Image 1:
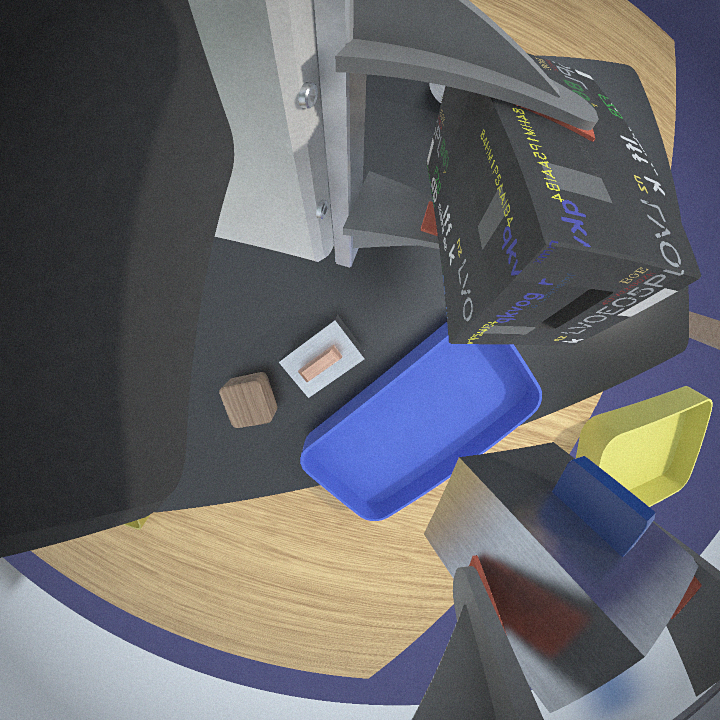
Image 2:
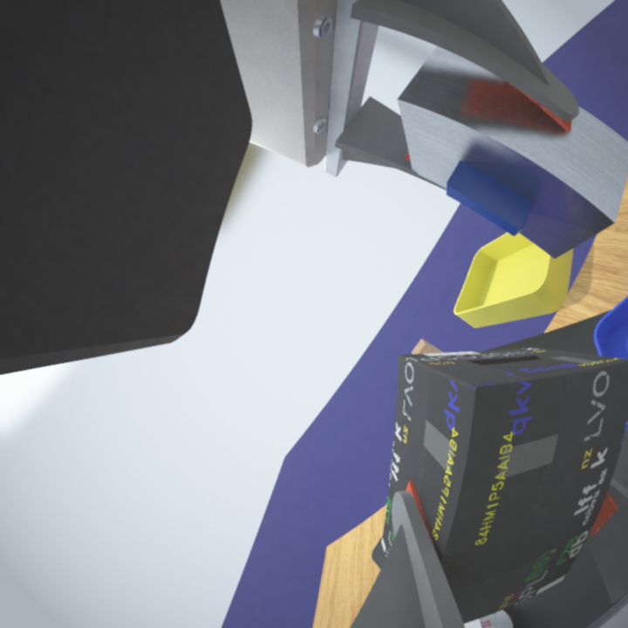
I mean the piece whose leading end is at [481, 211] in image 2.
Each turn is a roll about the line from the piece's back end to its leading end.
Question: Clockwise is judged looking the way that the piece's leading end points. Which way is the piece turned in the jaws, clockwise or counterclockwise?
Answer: Clockwise
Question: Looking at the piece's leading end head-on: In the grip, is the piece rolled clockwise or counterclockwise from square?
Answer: Counterclockwise
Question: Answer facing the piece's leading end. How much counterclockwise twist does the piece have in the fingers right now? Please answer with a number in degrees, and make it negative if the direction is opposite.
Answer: 20
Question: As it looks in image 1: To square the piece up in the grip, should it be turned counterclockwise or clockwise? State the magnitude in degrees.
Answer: Clockwise, 20°
